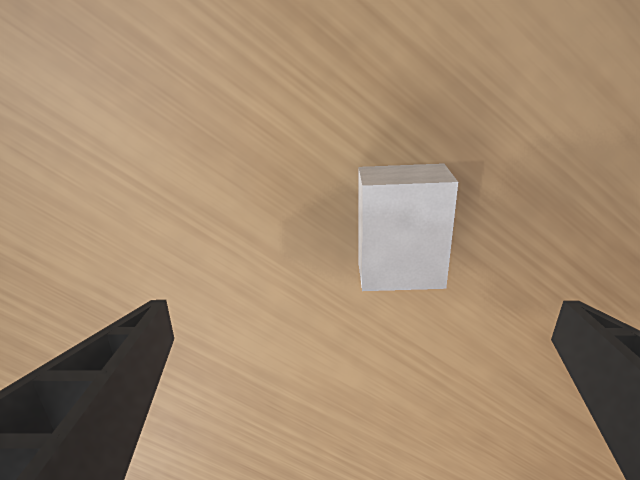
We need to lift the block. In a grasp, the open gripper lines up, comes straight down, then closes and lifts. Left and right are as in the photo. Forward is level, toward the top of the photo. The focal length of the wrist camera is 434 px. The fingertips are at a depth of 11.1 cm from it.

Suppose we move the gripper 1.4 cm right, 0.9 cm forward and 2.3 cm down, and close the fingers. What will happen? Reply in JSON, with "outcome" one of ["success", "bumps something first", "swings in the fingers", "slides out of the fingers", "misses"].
{"outcome": "misses"}

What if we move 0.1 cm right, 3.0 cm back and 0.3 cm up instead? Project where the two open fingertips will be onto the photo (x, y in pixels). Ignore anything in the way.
[186, 411] and [537, 412]

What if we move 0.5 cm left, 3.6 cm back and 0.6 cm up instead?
[166, 433] and [515, 435]

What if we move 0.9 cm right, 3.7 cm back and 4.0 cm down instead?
[243, 330] and [506, 330]

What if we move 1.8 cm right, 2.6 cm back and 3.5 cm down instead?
[264, 316] and [542, 316]

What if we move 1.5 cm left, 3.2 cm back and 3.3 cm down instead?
[172, 331] and [449, 332]

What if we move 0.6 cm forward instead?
[166, 300] and [563, 301]

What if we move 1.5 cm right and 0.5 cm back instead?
[230, 336] and [609, 337]
